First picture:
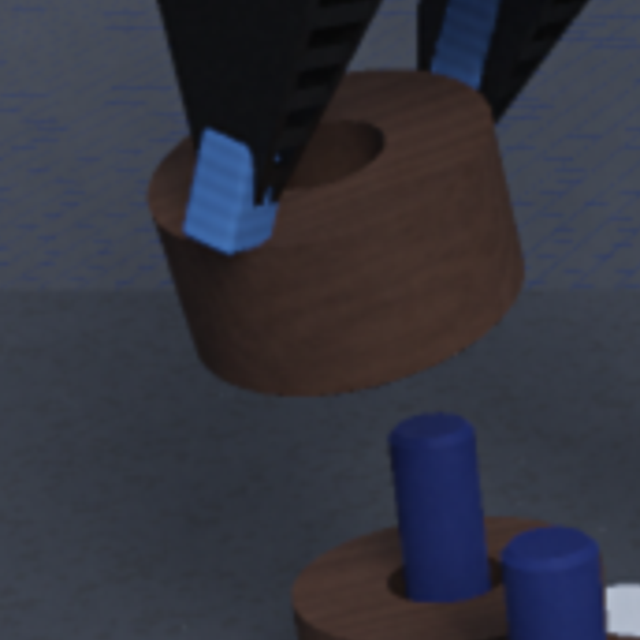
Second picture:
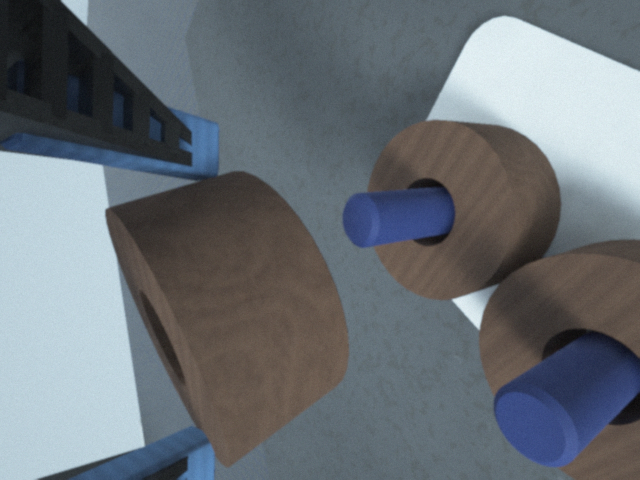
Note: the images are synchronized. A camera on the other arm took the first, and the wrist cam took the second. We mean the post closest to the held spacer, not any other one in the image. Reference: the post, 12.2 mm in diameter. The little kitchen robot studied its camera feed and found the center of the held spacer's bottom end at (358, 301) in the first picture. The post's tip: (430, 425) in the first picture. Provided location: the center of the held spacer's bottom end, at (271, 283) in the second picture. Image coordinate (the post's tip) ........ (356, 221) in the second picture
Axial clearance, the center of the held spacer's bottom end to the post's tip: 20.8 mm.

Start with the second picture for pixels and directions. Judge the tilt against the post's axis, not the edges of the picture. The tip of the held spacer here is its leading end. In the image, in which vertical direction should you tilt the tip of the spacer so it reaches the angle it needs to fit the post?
Down
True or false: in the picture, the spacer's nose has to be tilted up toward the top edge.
False
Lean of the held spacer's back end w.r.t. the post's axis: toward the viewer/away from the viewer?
Away
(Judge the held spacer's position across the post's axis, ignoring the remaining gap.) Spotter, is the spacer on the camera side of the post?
No
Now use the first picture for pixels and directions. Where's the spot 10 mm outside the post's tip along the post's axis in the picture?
(422, 356)
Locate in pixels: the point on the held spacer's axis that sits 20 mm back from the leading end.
(321, 164)
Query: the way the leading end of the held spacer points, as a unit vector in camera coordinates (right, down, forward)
[0.20, 0.74, 0.65]
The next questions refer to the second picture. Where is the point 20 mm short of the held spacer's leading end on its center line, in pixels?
(170, 333)
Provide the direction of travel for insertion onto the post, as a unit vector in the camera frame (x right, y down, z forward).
[0.82, -0.12, 0.56]
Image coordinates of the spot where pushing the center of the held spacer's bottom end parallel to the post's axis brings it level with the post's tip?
(353, 266)
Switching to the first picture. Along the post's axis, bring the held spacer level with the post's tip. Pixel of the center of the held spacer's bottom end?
(377, 450)
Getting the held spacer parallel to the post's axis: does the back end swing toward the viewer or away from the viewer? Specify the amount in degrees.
Away, 12°
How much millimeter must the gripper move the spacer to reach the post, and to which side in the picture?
7.6 mm to the right
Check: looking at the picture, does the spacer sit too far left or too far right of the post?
Too far left
